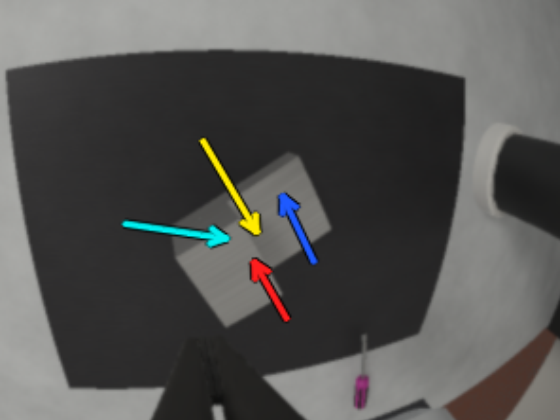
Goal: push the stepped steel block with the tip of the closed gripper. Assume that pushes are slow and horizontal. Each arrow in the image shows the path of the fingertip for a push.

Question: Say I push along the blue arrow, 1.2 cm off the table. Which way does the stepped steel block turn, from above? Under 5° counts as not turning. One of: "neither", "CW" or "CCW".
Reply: CCW

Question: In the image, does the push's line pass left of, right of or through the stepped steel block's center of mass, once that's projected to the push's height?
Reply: Right of it

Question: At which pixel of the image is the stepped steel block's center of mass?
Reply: (243, 243)

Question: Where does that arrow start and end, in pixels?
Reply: From (313, 261) to (282, 196)
